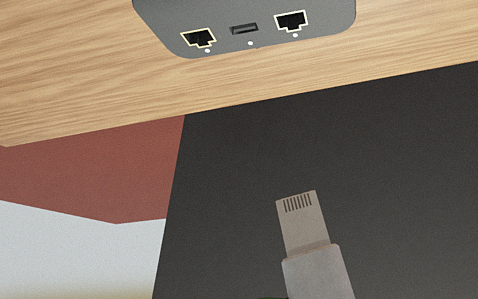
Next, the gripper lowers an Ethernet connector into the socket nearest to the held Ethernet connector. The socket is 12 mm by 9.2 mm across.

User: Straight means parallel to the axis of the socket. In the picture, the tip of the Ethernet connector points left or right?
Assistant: left
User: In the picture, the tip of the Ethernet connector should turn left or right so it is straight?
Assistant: right
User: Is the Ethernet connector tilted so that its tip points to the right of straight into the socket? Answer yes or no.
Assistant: no
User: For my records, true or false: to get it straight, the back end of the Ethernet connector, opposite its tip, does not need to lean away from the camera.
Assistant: False
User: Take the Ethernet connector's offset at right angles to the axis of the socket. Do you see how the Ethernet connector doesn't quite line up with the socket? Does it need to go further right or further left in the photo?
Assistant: It needs to go further right.
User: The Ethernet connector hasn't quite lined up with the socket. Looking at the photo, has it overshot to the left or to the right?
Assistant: It has overshot to the left.
